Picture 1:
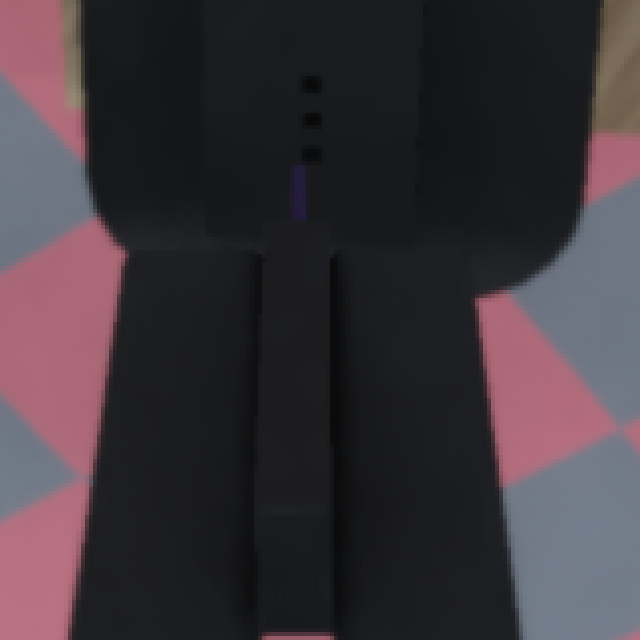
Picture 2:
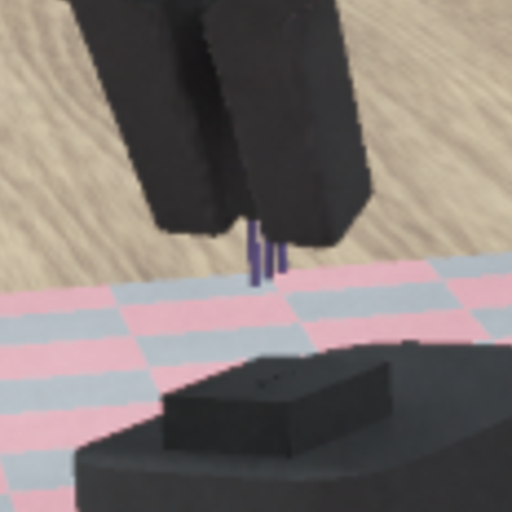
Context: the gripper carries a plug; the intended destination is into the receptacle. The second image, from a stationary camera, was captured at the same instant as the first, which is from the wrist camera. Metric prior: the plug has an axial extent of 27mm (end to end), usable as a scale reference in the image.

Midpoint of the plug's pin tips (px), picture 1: (299, 206)
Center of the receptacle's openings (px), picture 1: (311, 121)
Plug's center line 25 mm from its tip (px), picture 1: (293, 536)
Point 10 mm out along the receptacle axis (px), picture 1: (299, 216)
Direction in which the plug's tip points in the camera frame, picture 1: [-0.03, -0.51, 0.86]
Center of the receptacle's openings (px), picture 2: (275, 377)
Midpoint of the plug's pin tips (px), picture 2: (268, 279)
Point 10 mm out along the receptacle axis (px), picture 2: (268, 268)
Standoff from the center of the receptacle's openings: 9.0 mm
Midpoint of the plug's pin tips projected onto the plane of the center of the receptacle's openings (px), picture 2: (275, 377)
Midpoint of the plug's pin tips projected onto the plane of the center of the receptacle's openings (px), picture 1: (309, 121)
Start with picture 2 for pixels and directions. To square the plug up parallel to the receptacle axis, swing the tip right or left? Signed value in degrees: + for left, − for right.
-1.6
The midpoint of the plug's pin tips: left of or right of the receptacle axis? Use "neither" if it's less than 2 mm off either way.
neither
